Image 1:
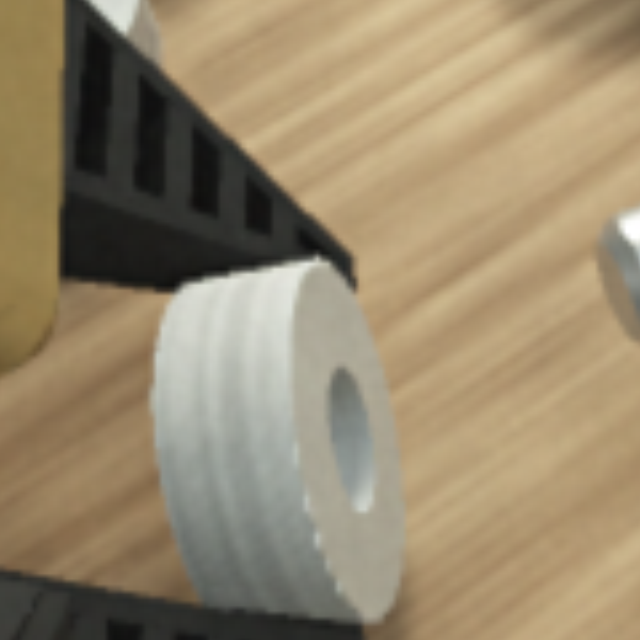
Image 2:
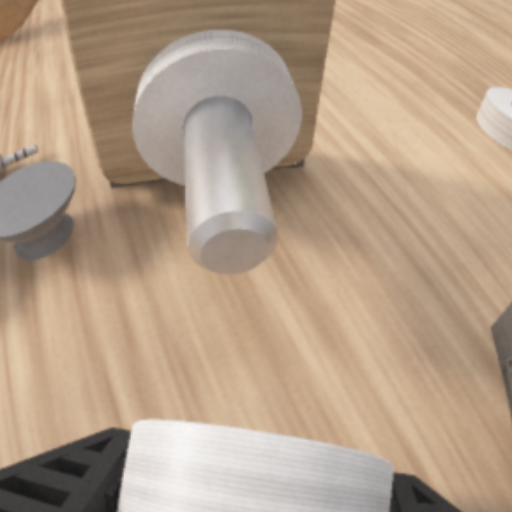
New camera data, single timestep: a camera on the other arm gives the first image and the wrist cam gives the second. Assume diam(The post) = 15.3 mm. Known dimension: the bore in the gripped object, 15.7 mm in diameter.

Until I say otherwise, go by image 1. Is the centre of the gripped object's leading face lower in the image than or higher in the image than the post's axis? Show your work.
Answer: Leading end at (352,438), post at (616,292)
Gap along the axis ≈ 30.8 mm
Pushed straight on, it lands at (617,332)
Its miss has a component of 37.2 px down in the image
Scale that way ≈ 9.34 px/mm
Offset = 37.2 / 9.34 = 4.0 mm
=> lower
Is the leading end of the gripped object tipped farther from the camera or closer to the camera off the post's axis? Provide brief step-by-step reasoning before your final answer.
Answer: If it were straight, the gripped object would be seen about 88° from end-on
It's seen about 106° from end-on
Its rear end leans 106 - 88 = 18° farther from the camera, so its leading end points closer to the camera
=> closer
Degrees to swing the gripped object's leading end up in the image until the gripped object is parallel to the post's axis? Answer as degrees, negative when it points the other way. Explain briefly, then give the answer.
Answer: Leading end at (352,438)
10 mm back along its center line: (262,454)
If it were straight, that would be at (262,474)
The difference has a component of 19.0 px up in the image
At about 9.49 px/mm, that's 19.0 / 9.49 = 2.0 mm
Its rear end leans asin(2.0 / 10) = 12° that way, so its leading end points down in the image
=> 12
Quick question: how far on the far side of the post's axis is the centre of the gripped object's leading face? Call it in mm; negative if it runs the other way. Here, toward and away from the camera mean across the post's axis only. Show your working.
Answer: Image 1: leading end at (352,438), post at (616,292)
Image 2: leading end at (262,450), post at (234,253)
Let g be the gap along the axis, d the offset away from image 1's camera, and s the offset downward in image 1
s ≈ 4.0 mm
In image 1 it looks 31.6 mm out along the axis: 0.98 g + 0.22 d = 31.6
In image 2 it looks -0.8 mm across the axis (right is positive): -0.56 d + 0.83 s = -0.8
Solving: g = 30.6 mm, d = 7.4 mm
=> 7.4
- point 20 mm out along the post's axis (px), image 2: (251,360)
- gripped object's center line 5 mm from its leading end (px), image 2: (257,483)
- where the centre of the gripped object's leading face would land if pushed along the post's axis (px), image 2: (234,284)
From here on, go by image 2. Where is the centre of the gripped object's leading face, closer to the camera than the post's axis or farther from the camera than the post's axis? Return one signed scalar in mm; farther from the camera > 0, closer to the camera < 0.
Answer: 8.4
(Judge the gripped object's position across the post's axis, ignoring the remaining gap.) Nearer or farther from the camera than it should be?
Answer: farther
